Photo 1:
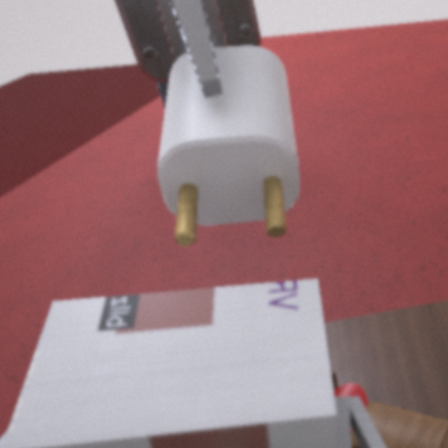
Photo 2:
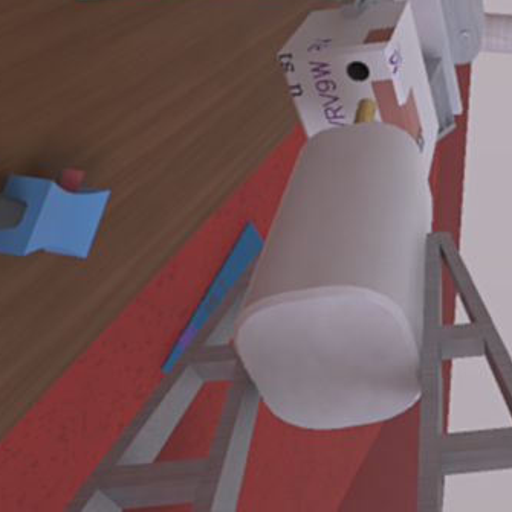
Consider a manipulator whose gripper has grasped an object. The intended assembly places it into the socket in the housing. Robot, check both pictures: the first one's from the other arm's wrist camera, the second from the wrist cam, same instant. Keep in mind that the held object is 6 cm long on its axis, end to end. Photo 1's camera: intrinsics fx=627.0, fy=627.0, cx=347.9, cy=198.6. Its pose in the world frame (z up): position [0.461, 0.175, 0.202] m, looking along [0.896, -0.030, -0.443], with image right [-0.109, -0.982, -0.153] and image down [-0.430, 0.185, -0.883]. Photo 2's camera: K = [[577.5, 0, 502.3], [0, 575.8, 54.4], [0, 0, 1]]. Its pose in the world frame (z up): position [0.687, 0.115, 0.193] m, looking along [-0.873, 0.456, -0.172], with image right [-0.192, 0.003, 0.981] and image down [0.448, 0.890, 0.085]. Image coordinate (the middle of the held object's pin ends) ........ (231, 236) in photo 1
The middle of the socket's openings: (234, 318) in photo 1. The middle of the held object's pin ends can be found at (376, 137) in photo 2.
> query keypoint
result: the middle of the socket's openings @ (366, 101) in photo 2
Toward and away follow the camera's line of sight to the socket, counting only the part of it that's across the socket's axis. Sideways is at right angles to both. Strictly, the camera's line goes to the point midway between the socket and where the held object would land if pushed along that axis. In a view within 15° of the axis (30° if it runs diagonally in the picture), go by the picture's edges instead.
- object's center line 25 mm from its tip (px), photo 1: (230, 163)
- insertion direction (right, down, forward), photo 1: [0.13, 0.58, -0.81]
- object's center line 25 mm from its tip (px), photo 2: (363, 207)
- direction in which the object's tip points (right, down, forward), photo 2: [-0.08, -0.45, 0.89]
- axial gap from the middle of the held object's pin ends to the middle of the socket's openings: 18 mm
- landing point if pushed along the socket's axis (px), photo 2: (390, 99)
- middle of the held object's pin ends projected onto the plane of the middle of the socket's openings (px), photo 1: (229, 294)
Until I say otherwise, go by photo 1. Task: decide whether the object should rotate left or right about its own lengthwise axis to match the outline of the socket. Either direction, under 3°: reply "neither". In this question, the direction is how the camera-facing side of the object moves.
neither
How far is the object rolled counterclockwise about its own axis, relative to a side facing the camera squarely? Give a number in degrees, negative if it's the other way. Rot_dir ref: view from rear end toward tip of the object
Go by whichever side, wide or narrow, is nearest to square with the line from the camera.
-7
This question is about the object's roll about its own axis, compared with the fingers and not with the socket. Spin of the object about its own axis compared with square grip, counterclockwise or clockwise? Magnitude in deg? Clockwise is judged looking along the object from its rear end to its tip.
6° counterclockwise
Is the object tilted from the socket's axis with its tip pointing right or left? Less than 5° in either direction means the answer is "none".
none
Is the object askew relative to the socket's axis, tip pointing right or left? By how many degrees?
1° right
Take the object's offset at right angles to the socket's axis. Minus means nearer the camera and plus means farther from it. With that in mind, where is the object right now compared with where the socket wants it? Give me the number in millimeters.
-6 mm
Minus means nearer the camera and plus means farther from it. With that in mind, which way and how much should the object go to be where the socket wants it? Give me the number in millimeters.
+6 mm
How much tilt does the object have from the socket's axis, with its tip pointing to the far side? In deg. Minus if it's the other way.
+6
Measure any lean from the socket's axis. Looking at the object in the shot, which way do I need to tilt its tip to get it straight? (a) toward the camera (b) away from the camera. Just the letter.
a
